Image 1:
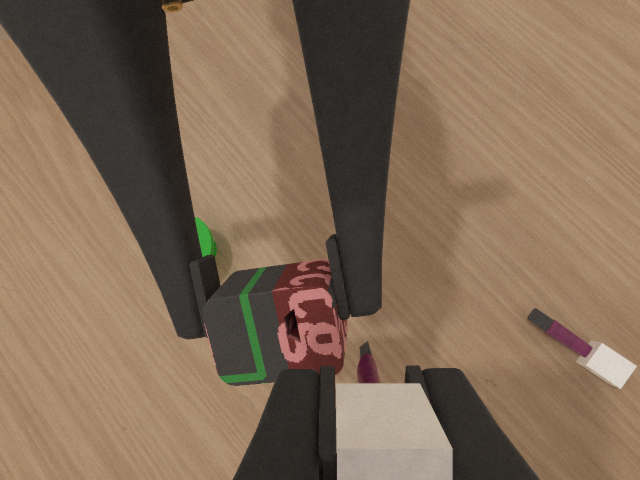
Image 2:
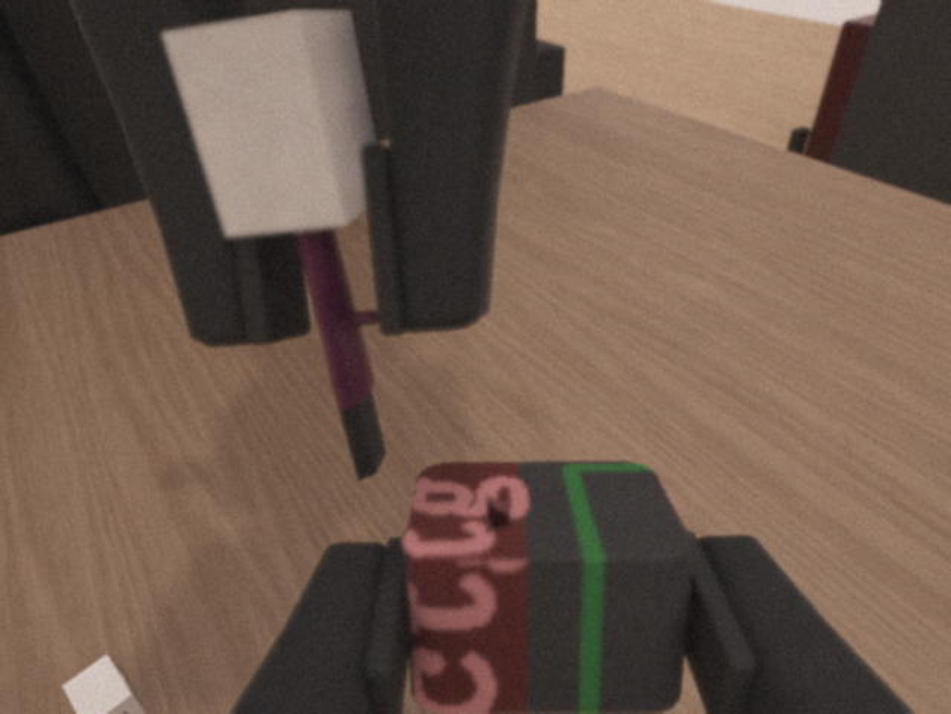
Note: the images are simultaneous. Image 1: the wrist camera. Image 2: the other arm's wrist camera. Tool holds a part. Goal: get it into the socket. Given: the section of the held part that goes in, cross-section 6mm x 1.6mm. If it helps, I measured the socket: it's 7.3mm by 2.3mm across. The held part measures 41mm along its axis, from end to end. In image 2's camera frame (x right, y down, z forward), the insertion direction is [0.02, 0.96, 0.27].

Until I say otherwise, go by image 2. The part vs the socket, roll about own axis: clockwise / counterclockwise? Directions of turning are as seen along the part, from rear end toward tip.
Clockwise

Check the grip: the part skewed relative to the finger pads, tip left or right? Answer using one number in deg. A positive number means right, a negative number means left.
-1

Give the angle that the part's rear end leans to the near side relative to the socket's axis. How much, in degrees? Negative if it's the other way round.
11

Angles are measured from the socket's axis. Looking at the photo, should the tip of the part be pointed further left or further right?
It should be pointed further left.

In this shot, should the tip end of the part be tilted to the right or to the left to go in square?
It should be tilted to the left.

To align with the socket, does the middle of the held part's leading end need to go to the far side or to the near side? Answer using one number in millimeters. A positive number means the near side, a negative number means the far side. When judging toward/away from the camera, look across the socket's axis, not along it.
7.6

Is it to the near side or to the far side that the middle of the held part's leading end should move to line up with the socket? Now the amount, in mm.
Near side, 7.6 mm
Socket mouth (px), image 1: (291, 327)
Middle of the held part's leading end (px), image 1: (363, 356)
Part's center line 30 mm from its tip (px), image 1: (381, 441)
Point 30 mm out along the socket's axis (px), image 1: (249, 438)
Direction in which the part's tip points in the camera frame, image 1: [0.03, -0.06, 1.00]
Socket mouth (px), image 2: (498, 512)
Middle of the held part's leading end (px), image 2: (374, 463)
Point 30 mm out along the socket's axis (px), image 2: (494, 187)
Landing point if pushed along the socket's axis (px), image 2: (375, 483)
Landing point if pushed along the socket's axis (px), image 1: (363, 350)

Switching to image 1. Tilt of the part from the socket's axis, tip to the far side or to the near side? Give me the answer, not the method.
Far side

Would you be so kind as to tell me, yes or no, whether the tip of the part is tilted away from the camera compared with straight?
Yes
